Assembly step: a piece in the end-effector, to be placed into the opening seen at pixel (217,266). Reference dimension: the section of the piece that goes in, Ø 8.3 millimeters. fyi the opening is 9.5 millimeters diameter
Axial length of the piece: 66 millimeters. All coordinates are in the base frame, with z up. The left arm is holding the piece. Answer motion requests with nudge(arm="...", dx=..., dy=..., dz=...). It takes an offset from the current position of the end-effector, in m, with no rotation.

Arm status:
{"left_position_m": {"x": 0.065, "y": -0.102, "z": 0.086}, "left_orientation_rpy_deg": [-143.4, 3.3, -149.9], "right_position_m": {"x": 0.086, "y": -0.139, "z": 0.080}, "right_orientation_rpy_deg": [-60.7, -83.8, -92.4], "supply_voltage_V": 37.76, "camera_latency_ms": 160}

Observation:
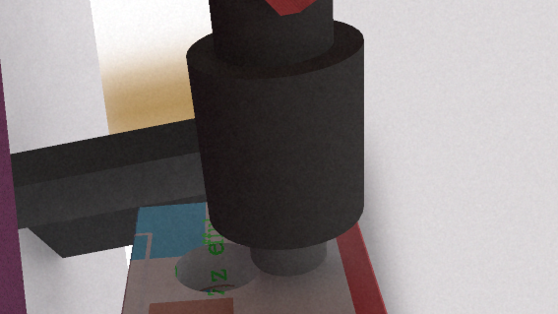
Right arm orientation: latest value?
[-60.7, -83.8, -92.4]
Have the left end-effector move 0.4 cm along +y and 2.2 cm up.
nudge(arm="left", dx=0.000, dy=0.004, dz=0.022)
